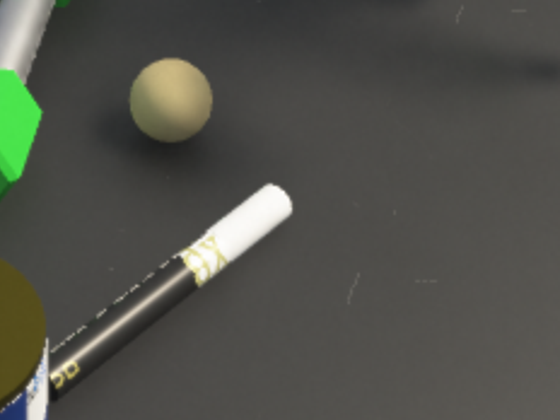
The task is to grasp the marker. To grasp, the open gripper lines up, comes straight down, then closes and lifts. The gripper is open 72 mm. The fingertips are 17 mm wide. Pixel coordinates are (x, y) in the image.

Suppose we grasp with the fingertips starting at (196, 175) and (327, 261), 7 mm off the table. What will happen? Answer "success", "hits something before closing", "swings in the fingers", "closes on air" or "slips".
success
